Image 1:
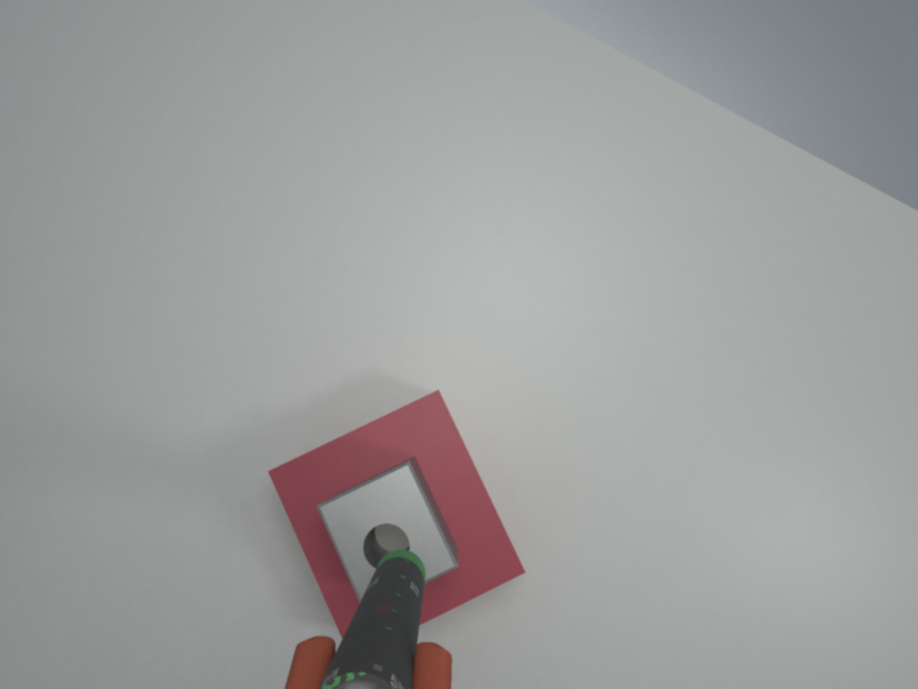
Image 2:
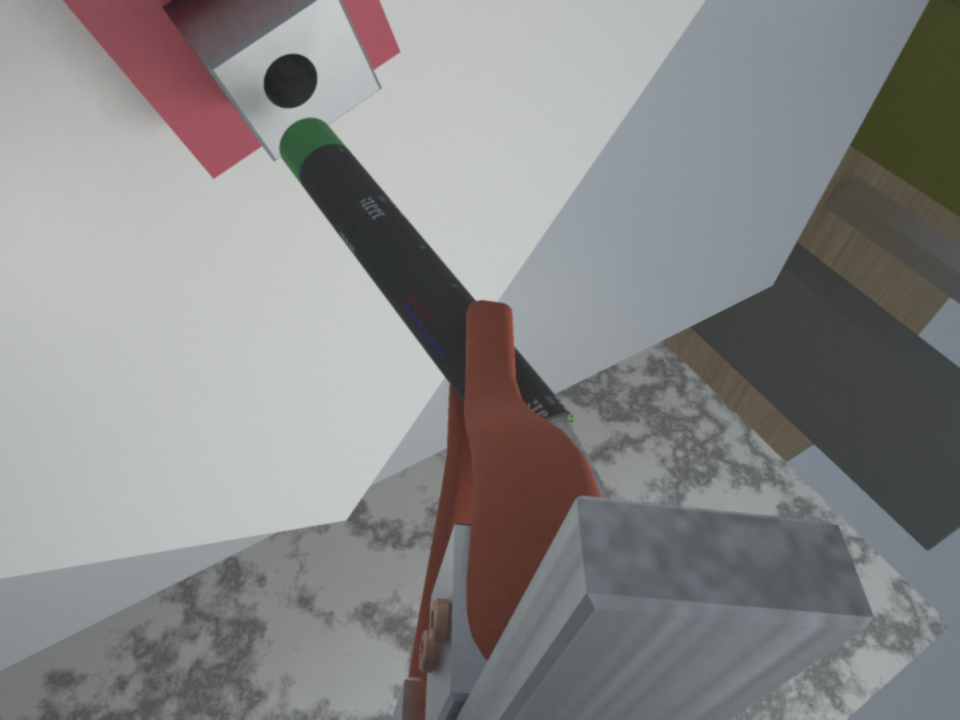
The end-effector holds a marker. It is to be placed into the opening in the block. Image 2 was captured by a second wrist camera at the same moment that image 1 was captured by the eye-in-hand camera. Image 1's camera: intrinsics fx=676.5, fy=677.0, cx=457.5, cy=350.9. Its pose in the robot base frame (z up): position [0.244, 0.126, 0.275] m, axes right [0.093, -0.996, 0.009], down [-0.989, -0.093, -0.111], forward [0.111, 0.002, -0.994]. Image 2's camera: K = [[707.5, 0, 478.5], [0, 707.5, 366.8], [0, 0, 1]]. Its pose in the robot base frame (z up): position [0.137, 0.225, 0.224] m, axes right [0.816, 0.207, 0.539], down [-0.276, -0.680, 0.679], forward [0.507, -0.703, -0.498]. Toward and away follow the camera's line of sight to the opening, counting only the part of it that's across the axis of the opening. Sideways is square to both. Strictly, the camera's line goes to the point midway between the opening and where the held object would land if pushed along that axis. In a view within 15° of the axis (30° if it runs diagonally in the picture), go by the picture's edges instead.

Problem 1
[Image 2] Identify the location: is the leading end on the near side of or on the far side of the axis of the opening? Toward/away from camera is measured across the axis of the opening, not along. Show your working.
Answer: Leading end at (304, 141), opening at (291, 81)
Gap along the axis ≈ 16.9 mm
Pushed straight in, it lands at (276, 106)
Its miss has a component of 9.3 px to the far side
Scale that way ≈ 3.7 px/mm
Offset = 9.3 / 3.7 = 2.5 mm
So: far side
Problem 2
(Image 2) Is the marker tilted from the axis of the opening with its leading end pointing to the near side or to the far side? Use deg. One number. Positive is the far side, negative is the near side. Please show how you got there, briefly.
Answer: Leading end at (304, 141)
50 mm back along its center line: (409, 273)
If it were straight, that would be at (408, 271)
The difference has a component of 1.9 px to the far side
At about 3.2 px/mm, that's 1.9 / 3.2 = 0.6 mm
Its tail end leans asin(0.6 / 50) = 1° that way, so its leading end points to the near side
So: -1
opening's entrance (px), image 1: (386, 547)
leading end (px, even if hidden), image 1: (401, 573)
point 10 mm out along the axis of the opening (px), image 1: (383, 553)
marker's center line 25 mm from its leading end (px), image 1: (394, 596)
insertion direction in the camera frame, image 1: [-0.01, 0.11, 0.99]
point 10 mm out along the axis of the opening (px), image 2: (308, 101)
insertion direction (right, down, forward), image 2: [-0.54, -0.68, 0.50]
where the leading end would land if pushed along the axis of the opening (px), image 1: (405, 561)
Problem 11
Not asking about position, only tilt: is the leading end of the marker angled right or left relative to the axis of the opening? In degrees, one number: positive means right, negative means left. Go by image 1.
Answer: -1
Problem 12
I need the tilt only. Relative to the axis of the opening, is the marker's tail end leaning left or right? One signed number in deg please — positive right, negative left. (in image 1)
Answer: 1
